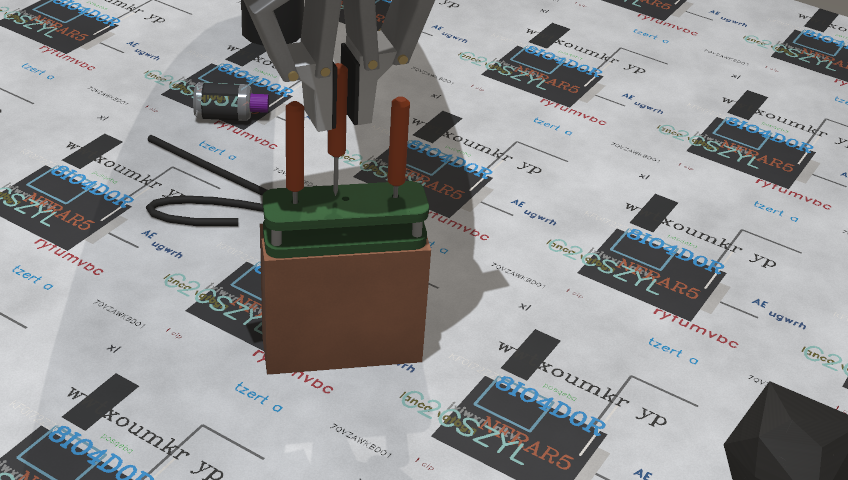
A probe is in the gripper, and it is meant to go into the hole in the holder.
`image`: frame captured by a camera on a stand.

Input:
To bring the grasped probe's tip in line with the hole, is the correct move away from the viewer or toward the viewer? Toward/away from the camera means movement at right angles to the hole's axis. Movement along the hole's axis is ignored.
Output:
Away

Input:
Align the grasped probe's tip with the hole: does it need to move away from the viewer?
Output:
Yes

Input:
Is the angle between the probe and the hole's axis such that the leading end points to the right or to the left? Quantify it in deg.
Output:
0°

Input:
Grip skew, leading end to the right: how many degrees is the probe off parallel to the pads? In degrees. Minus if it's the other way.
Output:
0

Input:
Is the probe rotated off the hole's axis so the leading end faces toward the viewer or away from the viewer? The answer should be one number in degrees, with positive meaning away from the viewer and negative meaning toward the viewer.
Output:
0
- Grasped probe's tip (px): (335, 195)
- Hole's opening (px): (345, 198)
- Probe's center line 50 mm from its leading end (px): (337, 110)
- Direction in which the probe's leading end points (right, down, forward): [-0.06, 0.79, 0.61]
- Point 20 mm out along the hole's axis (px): (346, 165)
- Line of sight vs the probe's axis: 54°
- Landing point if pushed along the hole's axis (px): (335, 200)
